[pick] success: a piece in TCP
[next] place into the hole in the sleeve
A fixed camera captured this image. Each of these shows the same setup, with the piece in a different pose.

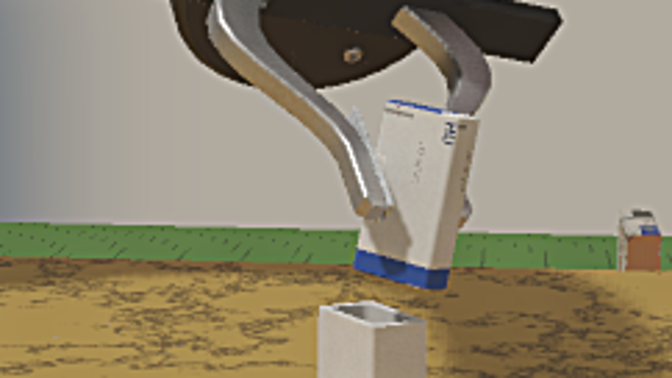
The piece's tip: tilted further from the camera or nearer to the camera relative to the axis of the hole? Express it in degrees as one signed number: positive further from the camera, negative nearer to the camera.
-2

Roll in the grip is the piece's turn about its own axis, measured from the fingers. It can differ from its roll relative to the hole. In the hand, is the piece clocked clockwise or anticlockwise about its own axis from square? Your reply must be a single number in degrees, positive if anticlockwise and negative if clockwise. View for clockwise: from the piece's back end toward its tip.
26

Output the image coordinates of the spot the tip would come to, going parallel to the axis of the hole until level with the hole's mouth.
[398, 322]

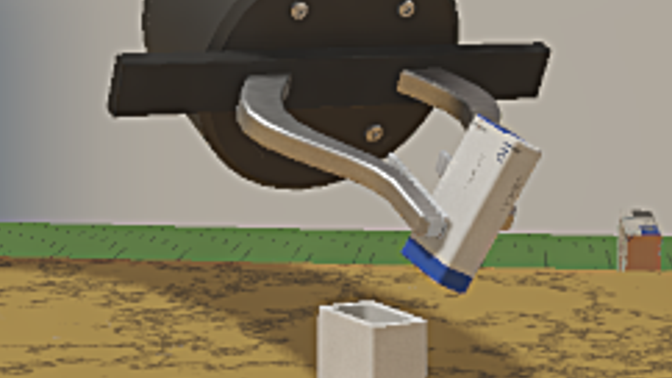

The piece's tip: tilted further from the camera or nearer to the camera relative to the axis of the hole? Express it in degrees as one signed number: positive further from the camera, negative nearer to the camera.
-1

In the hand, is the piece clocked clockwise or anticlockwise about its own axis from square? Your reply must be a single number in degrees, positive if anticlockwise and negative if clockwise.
-4

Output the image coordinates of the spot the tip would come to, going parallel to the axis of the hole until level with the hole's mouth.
[431, 293]

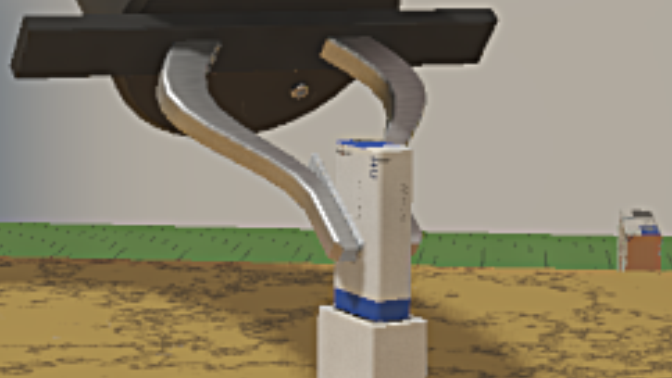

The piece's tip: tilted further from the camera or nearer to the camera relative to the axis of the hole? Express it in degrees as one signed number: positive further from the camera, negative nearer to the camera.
0

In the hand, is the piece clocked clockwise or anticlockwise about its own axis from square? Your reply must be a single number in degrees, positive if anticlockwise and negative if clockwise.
0

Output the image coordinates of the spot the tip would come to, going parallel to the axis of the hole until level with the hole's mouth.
[371, 313]

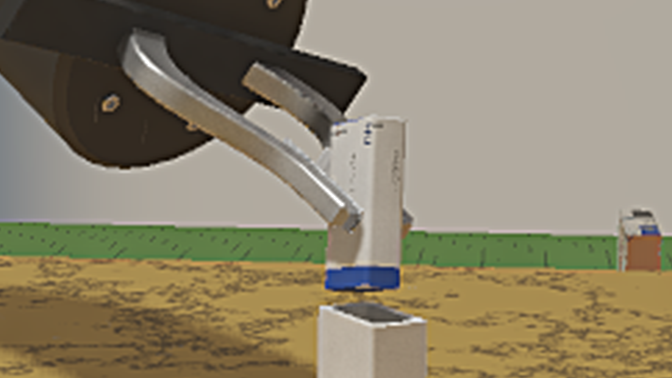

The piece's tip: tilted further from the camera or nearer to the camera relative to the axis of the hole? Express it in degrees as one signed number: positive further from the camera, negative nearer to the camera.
-15

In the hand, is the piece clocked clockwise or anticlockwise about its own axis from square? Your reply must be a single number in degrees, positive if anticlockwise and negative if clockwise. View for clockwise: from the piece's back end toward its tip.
-26

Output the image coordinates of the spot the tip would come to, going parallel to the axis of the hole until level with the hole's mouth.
[361, 312]

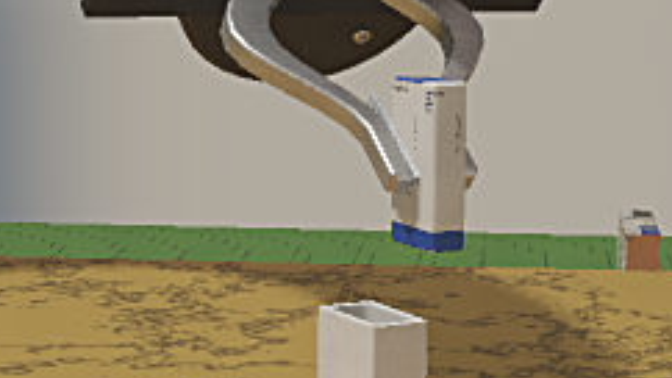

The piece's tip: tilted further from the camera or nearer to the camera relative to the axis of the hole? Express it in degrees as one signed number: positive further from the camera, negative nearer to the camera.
0

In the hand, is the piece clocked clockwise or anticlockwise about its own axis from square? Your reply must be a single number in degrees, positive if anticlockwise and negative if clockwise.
0

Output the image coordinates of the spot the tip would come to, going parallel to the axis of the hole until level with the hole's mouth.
[426, 302]

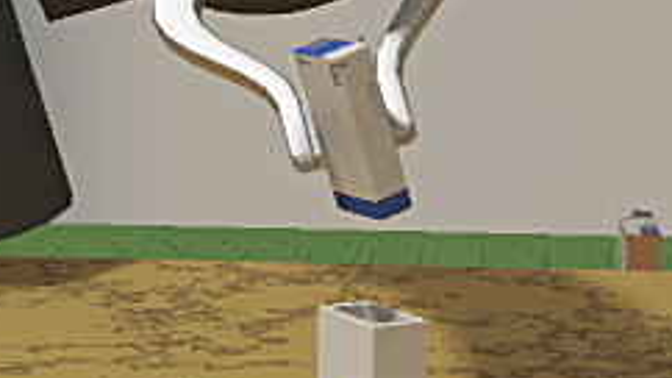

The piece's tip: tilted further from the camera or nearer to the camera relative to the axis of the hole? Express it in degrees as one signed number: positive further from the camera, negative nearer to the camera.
10

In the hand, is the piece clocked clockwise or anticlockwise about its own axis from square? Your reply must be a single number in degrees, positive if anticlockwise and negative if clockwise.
27

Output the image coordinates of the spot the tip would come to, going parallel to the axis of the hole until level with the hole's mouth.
[373, 313]

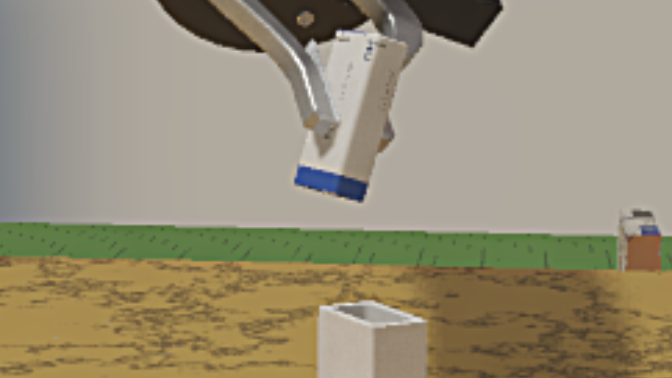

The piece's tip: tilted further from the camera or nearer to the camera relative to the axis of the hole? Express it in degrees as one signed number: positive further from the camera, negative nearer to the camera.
-9

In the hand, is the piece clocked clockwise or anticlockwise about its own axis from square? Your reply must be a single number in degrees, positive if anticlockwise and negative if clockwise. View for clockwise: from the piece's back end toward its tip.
0

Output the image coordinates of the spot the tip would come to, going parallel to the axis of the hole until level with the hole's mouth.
[326, 294]

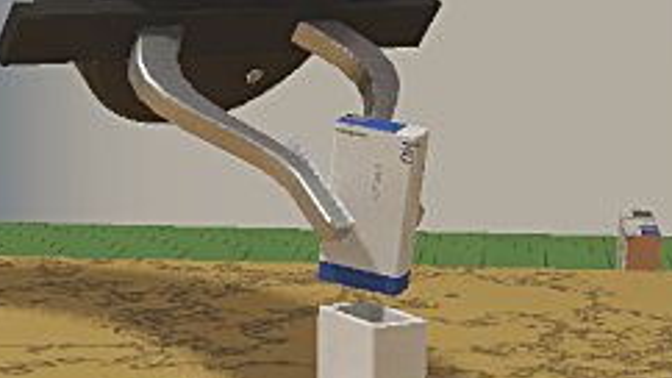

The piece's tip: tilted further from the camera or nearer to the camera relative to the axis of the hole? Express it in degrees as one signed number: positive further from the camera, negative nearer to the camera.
7

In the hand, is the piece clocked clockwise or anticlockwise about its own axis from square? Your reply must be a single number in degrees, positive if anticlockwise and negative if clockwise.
30

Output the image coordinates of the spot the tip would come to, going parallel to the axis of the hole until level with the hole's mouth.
[362, 301]
